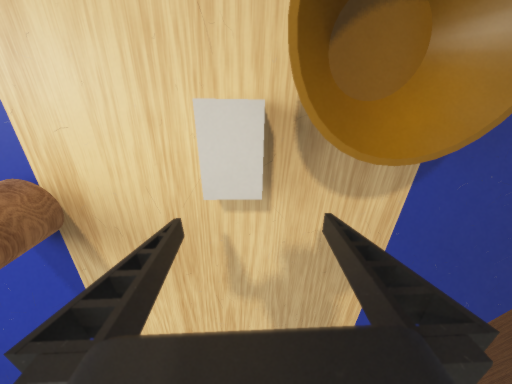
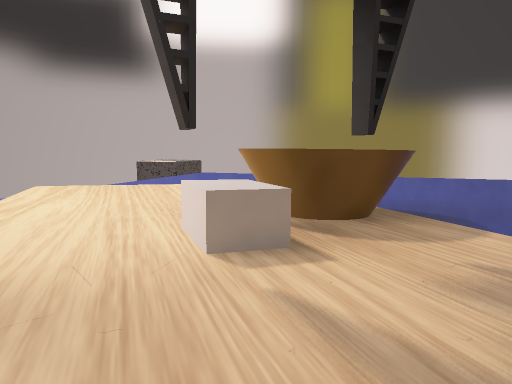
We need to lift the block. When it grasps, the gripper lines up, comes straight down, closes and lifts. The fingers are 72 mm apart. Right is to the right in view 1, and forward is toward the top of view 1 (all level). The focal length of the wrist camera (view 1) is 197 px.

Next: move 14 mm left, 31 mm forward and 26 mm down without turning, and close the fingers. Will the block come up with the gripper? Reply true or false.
true
